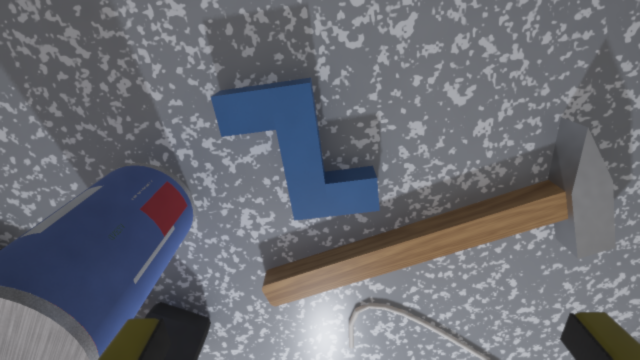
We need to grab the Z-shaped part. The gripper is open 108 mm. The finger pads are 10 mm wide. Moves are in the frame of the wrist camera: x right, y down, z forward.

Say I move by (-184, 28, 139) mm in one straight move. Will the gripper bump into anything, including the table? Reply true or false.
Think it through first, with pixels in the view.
Path of the gripper's tip: (364, 328) to (68, 280)
Height above the table: 145 mm to 32 mm
After 55 mm, a finger hits the can at (59, 325).
Answer: true
